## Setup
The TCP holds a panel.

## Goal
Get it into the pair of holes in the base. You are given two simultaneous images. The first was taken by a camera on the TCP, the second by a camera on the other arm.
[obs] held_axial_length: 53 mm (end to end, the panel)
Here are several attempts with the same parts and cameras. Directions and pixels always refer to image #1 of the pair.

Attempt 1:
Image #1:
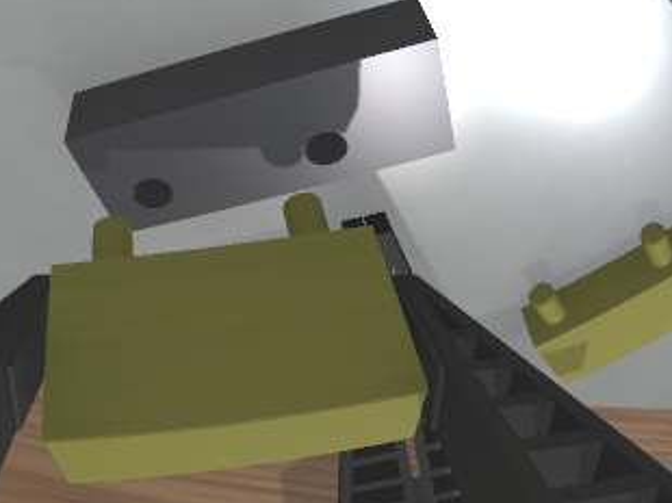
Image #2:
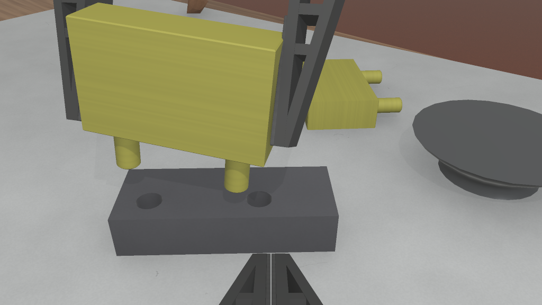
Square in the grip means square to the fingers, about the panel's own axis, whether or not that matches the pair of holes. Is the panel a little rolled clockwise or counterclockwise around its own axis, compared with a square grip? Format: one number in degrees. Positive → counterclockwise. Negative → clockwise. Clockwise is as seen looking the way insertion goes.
3.6
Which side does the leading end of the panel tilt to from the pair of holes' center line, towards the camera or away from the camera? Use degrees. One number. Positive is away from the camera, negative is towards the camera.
1.3
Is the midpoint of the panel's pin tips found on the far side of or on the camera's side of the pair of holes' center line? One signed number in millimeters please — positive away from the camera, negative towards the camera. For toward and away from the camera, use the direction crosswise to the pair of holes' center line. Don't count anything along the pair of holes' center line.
2.0
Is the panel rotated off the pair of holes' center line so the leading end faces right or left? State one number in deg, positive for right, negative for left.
-4.9
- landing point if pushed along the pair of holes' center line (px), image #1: [206, 179]
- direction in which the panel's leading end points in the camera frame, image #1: [-0.12, -0.60, 0.79]
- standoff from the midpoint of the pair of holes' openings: 11.2 mm

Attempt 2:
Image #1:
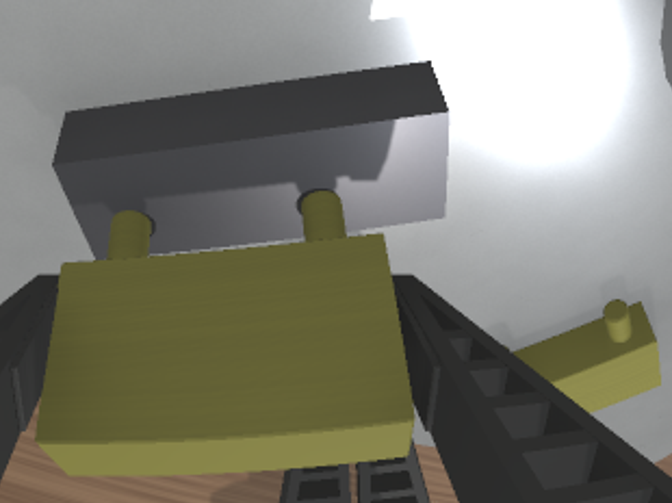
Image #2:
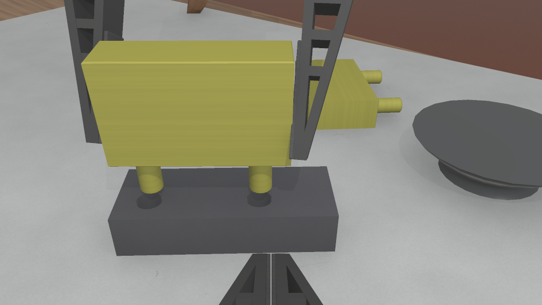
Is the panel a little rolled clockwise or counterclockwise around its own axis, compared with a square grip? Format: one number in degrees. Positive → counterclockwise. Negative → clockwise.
8.6
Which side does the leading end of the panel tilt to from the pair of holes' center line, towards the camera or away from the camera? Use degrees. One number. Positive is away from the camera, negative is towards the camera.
-3.1
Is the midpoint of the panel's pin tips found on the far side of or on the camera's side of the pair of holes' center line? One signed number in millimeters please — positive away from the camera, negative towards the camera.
-4.0
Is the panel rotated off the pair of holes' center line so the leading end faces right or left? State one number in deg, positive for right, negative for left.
-0.3
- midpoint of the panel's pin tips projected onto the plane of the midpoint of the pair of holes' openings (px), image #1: [224, 202]
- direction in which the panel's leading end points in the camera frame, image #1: [-0.01, -0.68, 0.74]
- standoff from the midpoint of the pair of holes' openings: 2.7 mm
